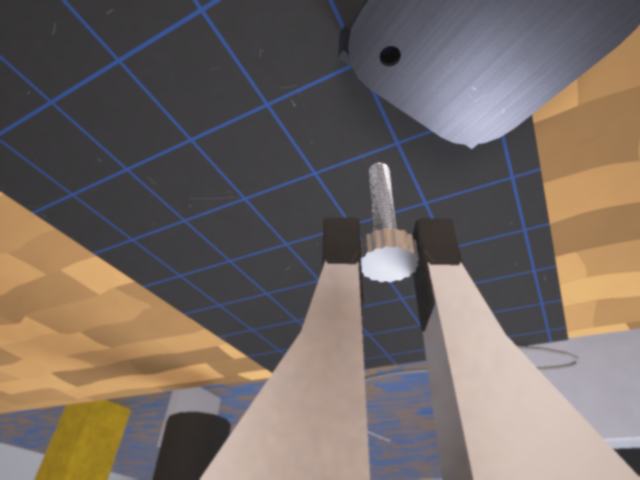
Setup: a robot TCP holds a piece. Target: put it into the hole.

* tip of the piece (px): (378, 169)
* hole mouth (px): (390, 56)
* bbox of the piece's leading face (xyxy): [369, 162, 388, 177]
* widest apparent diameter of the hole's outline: 22 px
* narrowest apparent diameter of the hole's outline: 20 px
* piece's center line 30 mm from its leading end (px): (387, 249)
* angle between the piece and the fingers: 0.0 deg
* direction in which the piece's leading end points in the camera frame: [0.02, -0.77, 0.64]
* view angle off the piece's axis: 41.0 deg
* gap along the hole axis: 41.5 mm
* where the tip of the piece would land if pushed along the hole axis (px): (375, 92)
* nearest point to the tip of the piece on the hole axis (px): (397, 133)
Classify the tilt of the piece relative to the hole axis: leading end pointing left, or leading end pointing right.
left
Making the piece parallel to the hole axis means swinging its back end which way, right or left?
left
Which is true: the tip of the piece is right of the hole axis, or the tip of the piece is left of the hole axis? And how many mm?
left, 5.9 mm
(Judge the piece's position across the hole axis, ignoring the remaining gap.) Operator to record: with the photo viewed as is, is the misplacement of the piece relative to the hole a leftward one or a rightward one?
Leftward
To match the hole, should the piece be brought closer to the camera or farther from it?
Closer
